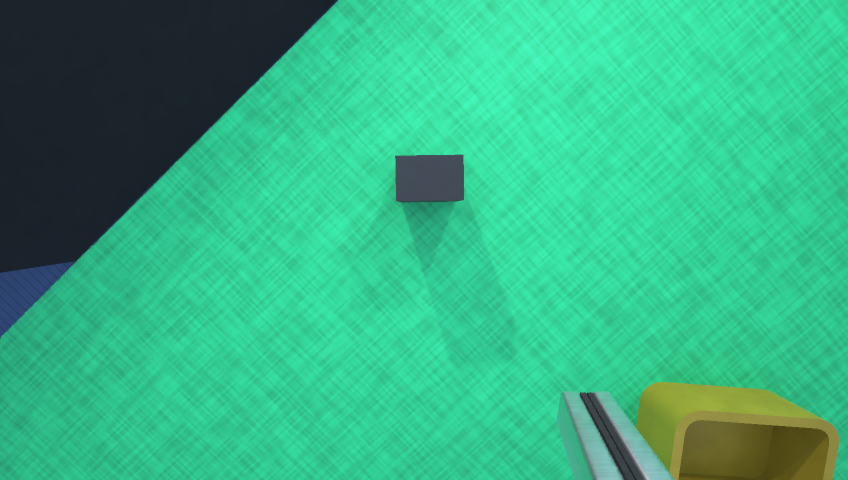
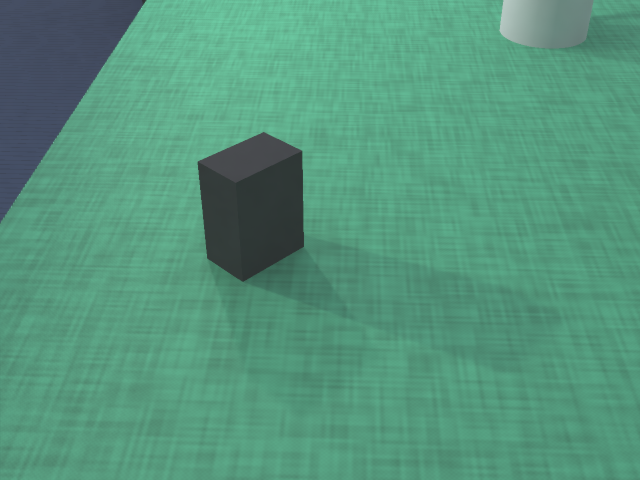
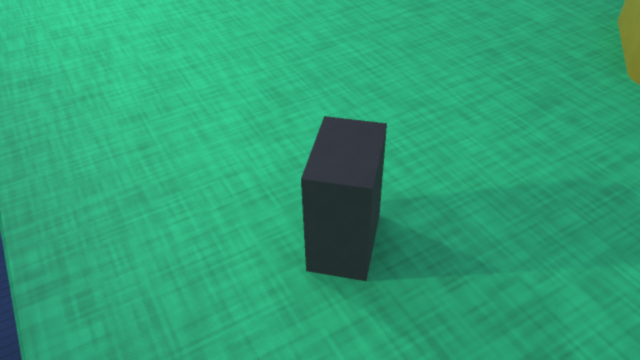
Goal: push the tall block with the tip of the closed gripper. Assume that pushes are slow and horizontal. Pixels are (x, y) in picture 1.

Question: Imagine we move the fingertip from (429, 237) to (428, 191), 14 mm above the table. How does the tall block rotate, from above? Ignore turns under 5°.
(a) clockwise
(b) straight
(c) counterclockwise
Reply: b
